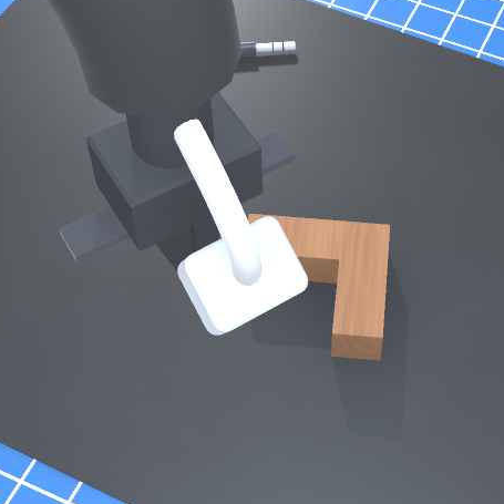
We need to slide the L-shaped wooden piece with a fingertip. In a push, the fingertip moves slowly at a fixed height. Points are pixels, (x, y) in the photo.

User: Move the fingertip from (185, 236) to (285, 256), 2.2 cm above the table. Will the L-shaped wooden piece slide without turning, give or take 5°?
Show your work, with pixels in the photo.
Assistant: In the photo, it goes mostly right.
The center of mass is at (332, 271). Projected to the push's height, it's at (332, 263).
The push's line passes through the center of mass.
Pushing right, through the center of mass, slides it with almost no turn.
Answer: Yes
